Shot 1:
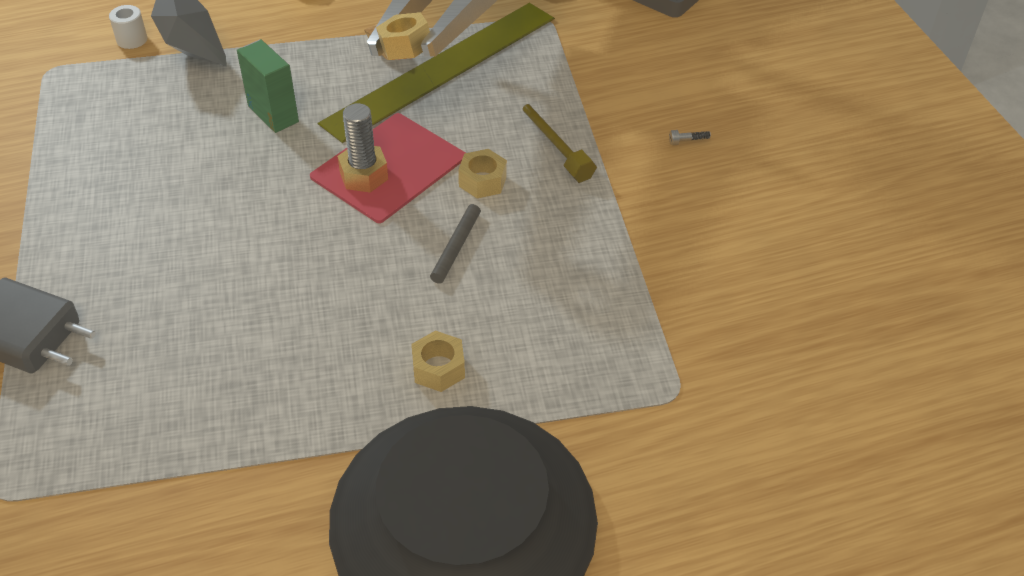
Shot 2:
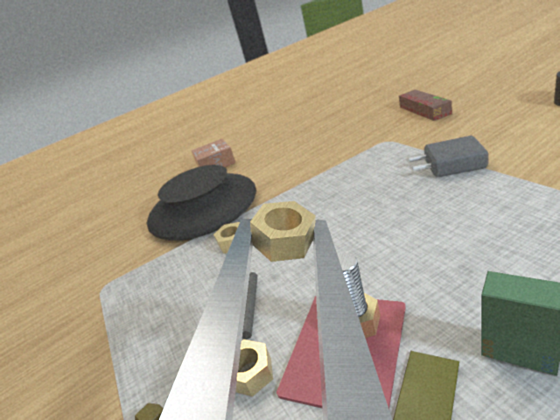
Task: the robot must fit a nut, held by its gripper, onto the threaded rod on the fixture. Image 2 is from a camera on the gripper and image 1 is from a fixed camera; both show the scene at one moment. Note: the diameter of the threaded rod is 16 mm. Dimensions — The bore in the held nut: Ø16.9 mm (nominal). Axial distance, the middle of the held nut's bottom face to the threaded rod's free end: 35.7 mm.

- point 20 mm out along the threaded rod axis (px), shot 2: (336, 232)
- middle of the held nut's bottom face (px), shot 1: (407, 47)
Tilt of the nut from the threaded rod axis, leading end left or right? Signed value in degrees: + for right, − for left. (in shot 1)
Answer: 10.9
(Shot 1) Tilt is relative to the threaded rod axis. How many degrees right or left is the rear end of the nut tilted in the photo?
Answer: 10.9° left.
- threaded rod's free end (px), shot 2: (342, 261)
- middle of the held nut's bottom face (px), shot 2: (283, 241)
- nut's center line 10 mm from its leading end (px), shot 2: (283, 224)
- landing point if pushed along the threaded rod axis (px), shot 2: (300, 296)
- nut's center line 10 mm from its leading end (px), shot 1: (403, 30)
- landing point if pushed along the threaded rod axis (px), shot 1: (411, 99)
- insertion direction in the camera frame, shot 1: [-0.01, 0.66, 0.75]
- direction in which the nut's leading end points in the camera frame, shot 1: [0.20, 0.76, 0.62]
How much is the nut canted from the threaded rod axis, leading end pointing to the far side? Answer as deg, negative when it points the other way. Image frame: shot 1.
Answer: -10.9
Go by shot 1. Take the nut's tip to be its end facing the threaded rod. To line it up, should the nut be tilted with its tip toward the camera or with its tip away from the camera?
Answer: Tilt it 10.9° with its tip away from the camera.
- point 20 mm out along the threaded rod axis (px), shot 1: (353, 83)
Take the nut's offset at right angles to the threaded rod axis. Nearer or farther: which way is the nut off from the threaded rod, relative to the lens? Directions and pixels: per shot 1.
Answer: Farther
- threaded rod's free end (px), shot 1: (356, 111)
